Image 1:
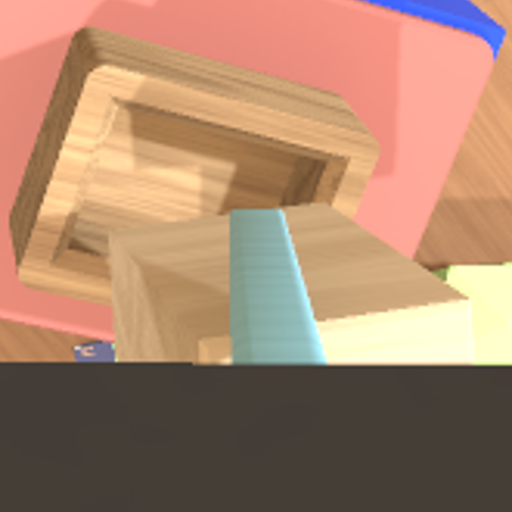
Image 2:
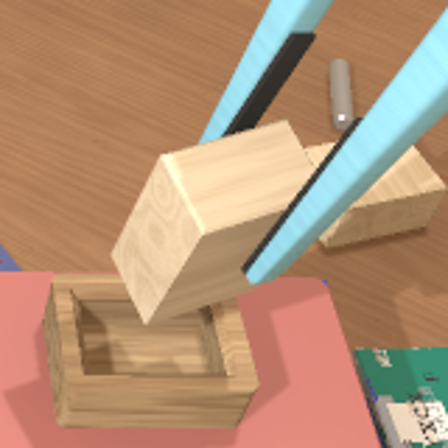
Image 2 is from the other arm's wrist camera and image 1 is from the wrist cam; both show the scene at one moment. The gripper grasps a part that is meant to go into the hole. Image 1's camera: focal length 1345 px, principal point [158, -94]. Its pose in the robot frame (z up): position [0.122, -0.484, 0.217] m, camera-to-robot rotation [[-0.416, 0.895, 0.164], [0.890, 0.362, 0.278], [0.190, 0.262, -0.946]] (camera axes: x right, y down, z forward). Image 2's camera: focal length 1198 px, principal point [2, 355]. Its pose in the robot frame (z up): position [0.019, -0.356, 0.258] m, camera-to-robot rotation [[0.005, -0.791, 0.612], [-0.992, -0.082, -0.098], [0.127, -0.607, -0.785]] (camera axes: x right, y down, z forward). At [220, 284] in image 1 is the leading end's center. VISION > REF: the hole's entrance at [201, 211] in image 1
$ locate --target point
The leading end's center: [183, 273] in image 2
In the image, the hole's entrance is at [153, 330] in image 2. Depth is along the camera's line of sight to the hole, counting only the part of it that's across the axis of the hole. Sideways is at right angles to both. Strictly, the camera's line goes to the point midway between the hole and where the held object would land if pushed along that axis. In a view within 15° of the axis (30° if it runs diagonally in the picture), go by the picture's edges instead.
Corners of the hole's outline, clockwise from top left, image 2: [79, 293], [211, 295], [229, 369], [91, 368]

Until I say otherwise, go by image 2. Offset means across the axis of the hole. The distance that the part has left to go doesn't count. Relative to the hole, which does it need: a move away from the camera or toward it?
toward

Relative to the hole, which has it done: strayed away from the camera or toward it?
away
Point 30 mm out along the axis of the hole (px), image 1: [260, 339]
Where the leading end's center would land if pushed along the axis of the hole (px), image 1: [187, 208]
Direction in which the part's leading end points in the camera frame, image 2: [-0.16, 0.40, 0.90]
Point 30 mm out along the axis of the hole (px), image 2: [187, 237]

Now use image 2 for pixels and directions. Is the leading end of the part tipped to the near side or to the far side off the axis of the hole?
Far side

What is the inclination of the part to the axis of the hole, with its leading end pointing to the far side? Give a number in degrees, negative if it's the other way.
12.2
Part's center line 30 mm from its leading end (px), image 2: [231, 198]
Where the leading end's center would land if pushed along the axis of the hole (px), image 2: [162, 330]

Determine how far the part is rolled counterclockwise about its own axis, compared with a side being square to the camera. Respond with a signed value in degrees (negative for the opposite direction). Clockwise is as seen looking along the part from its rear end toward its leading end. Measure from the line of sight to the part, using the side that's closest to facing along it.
-35.4
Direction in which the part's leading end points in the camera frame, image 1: [-0.25, -0.03, 0.97]

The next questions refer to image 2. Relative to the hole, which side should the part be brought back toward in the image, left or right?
Left

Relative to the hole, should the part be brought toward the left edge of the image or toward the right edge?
It should be brought toward the left edge.
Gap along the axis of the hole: 19 mm

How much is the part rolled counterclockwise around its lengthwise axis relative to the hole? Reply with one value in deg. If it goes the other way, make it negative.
20.0

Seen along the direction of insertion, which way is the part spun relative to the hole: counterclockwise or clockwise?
It's spun counterclockwise.

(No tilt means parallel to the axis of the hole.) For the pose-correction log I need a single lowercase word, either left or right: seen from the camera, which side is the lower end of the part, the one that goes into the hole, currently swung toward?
left

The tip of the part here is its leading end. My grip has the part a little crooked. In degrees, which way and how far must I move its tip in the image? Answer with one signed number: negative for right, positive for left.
-6.4°

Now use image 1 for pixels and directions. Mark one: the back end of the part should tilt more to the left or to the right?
left

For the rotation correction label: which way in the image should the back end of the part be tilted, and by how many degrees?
Left, 8.6°

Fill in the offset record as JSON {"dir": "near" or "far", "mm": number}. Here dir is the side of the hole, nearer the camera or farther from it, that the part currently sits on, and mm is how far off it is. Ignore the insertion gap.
{"dir": "near", "mm": 1}
